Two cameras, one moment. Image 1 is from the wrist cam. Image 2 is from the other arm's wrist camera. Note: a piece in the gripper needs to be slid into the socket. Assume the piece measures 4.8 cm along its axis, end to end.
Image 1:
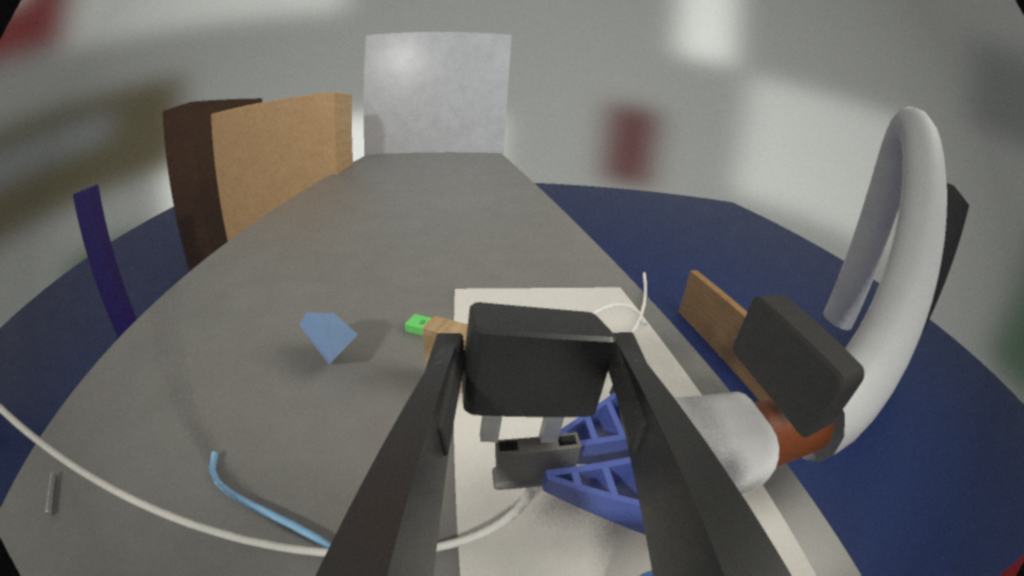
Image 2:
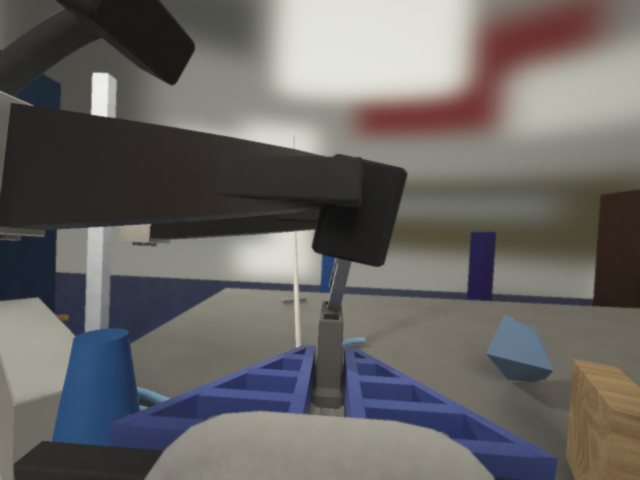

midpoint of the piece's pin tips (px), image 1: [518, 440]
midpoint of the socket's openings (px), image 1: [538, 443]
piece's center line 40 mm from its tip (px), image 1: [538, 343]
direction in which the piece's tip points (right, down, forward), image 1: [-0.15, 0.95, 0.28]
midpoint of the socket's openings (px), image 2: [331, 309]
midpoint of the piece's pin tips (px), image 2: [333, 297]
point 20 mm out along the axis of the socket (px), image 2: [334, 251]
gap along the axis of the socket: 2.8 mm
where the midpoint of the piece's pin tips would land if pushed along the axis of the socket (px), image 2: [332, 305]
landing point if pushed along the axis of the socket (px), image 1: [518, 444]

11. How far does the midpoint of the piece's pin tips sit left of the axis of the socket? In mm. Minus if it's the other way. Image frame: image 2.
-0.4

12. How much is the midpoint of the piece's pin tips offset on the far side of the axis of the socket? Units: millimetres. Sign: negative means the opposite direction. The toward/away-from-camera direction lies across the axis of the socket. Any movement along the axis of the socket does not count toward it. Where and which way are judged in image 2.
+7.3

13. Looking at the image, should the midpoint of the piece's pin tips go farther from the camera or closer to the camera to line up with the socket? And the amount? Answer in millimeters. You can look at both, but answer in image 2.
closer, 7.3 mm

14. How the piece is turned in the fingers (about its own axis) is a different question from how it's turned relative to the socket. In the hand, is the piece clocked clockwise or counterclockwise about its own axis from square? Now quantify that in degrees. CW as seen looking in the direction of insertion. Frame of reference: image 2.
counterclockwise, 9°

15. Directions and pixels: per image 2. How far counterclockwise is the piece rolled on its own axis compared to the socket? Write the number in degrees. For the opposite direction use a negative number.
+1

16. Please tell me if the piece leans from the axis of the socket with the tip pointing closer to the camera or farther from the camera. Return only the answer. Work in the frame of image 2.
farther

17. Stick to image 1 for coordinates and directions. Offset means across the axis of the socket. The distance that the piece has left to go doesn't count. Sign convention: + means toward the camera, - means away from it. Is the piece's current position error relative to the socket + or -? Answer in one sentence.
The error is +.

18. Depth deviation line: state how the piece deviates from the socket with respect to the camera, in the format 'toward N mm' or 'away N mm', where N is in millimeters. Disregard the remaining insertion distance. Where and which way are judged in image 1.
toward 1.1 mm
